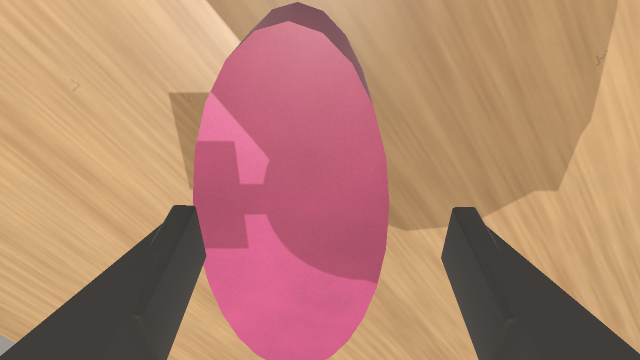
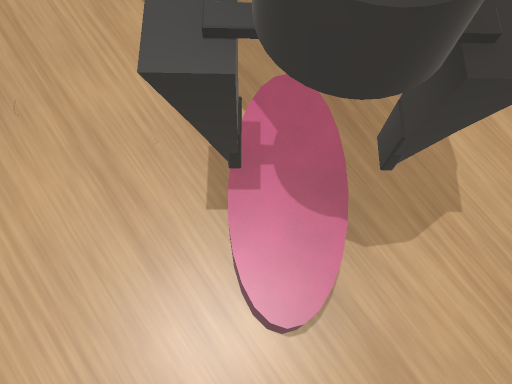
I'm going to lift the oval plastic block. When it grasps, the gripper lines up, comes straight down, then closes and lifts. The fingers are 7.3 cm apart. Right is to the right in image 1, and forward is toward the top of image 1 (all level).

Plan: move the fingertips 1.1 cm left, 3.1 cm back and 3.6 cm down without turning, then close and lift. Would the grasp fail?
No.

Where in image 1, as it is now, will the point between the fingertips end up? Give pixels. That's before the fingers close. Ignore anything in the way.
(298, 234)
